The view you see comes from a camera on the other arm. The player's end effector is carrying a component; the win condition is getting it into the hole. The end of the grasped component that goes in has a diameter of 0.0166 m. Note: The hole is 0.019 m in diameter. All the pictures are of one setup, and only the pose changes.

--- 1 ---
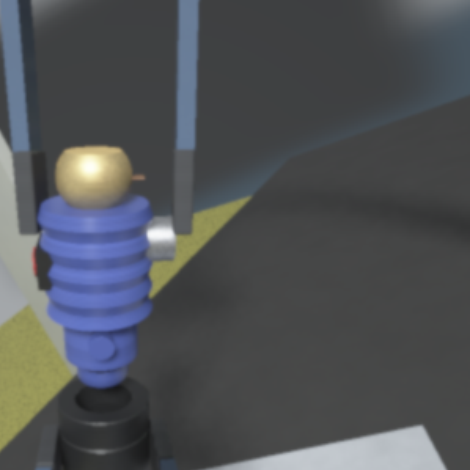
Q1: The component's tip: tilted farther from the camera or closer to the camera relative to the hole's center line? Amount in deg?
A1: 6° farther
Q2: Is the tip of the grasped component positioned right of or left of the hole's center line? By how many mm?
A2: 0 mm
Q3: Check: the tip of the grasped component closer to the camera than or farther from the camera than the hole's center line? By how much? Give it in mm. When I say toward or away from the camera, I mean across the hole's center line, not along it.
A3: 0 mm
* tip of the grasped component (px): (102, 372)
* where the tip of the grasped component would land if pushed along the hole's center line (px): (103, 396)
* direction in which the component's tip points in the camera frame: [0.01, 0.91, 0.42]

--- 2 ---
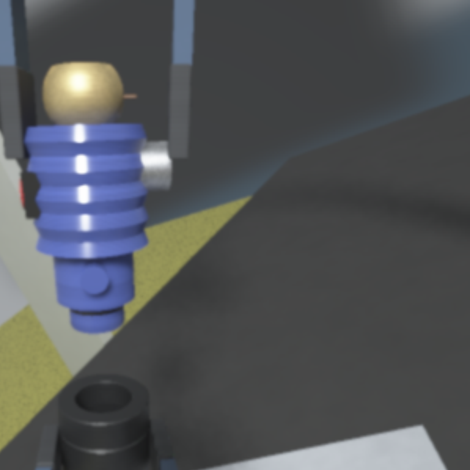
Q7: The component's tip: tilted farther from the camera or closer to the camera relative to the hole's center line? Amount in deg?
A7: 0°
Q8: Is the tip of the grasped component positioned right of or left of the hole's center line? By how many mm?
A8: 1 mm left
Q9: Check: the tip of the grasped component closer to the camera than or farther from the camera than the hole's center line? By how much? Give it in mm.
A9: 5 mm closer
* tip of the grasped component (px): (97, 323)
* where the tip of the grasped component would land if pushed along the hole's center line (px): (101, 404)
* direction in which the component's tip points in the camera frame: [0.03, 0.94, 0.33]
